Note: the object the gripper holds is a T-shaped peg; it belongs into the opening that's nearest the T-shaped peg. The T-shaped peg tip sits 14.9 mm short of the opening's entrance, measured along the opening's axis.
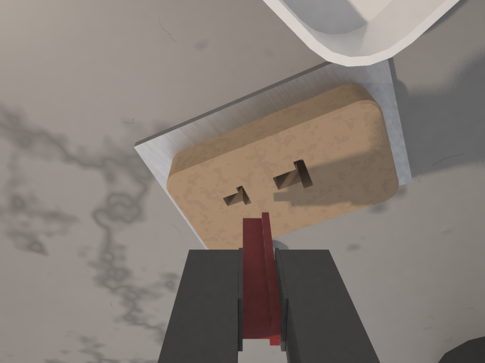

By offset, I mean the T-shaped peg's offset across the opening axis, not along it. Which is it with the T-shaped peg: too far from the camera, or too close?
Too close to the camera, 0.9 mm.

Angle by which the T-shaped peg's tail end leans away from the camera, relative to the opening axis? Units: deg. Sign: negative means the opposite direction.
-7

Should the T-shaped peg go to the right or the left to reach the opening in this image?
The left

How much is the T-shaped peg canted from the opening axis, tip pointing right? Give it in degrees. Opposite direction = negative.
1

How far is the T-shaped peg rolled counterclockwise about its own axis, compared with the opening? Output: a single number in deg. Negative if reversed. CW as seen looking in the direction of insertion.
-24

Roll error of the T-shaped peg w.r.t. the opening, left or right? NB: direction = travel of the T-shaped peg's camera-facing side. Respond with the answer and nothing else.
right
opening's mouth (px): (236, 198)
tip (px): (255, 223)
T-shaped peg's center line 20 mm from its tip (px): (257, 264)
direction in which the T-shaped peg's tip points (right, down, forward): [0.00, -0.47, 0.88]
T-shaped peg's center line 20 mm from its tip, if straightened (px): (259, 270)
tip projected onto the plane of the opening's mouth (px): (253, 195)
